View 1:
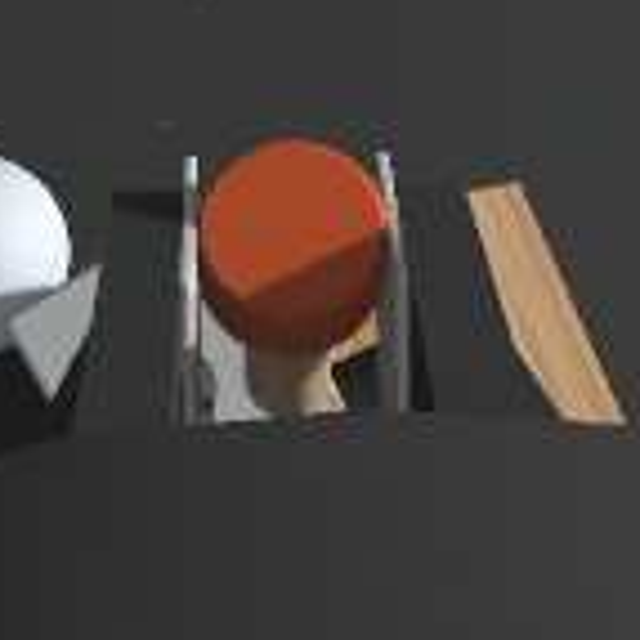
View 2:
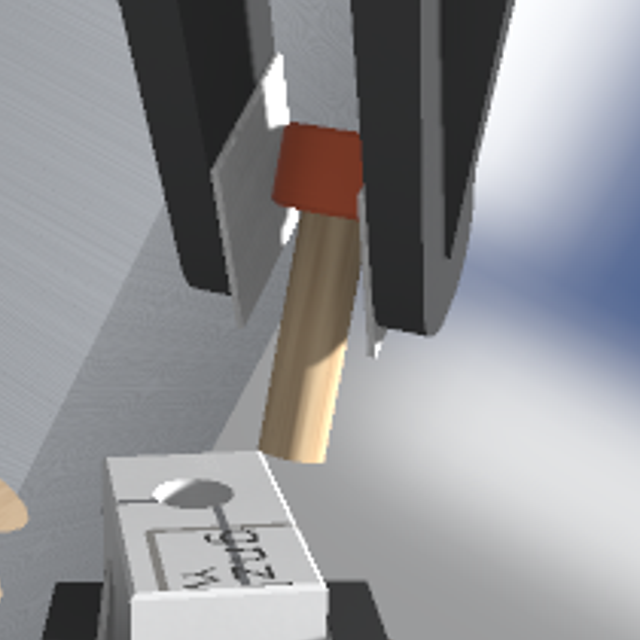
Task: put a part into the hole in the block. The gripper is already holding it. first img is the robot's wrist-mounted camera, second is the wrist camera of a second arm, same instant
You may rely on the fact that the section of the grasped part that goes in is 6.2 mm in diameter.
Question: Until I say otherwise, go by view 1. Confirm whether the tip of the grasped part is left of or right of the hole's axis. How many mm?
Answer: right, 10 mm

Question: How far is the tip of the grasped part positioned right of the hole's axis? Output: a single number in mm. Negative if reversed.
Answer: 10

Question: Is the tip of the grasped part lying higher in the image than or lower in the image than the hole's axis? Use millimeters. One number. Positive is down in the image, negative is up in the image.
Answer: 0

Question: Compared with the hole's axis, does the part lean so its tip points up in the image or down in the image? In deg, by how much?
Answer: down, 11.8°

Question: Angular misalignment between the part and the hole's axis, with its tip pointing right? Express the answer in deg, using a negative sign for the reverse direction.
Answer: -5.5

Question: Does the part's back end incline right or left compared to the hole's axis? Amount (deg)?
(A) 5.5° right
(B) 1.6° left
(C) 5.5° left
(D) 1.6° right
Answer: A
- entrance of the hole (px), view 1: (166, 391)
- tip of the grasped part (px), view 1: (287, 377)
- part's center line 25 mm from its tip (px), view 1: (290, 254)
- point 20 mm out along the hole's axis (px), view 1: (124, 362)
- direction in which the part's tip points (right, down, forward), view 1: [0.03, 0.46, 0.89]
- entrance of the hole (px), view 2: (194, 493)
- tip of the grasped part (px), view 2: (290, 454)
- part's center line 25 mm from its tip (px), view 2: (341, 183)
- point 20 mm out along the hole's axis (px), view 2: (193, 290)
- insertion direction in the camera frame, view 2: [0.01, 0.93, 0.36]
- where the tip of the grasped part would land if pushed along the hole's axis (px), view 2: (289, 507)
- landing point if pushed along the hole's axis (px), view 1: (294, 384)
